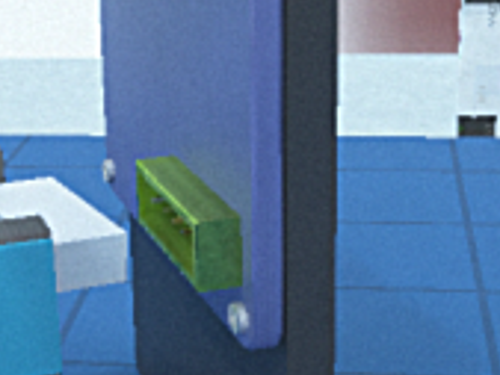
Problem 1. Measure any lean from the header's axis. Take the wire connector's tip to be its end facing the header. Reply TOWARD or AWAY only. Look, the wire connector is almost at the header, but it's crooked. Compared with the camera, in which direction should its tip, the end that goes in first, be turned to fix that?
TOWARD
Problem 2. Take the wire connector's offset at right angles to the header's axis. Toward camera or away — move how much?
9.2 mm toward the camera.
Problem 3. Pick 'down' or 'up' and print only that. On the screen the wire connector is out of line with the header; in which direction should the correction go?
down
